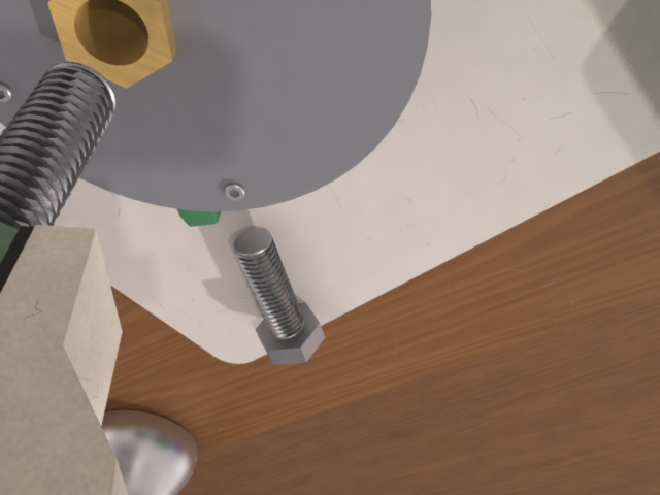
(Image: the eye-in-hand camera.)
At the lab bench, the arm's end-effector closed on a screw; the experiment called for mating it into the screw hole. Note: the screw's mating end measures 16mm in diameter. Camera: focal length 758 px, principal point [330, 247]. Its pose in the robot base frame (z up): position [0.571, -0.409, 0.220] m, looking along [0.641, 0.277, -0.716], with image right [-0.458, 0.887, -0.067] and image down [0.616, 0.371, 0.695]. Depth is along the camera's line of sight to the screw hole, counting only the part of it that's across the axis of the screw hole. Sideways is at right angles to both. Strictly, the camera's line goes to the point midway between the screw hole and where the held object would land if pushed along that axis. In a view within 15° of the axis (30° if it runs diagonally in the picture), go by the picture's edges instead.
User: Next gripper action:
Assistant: Shift the screw 2.0 mm toward the camera. Then guide it straight in.

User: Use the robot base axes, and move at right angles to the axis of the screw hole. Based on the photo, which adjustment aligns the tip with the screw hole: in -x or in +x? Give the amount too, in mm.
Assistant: -x, 2.0 mm

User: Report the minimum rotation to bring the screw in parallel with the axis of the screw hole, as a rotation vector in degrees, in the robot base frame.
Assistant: [-2, 0, 0]

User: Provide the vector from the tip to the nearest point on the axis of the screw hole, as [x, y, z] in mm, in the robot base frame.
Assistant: [-2.0, -0.1, 0.0]

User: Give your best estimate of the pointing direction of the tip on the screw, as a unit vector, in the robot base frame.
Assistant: [-0.01, 0.04, -1.00]
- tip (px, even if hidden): [80, 93]
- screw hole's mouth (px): [111, 32]
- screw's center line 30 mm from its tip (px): [23, 182]
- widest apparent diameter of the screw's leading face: 74 px
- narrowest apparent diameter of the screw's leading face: 53 px
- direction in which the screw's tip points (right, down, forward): [0.10, -0.68, 0.72]
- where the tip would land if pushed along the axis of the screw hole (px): [109, 39]
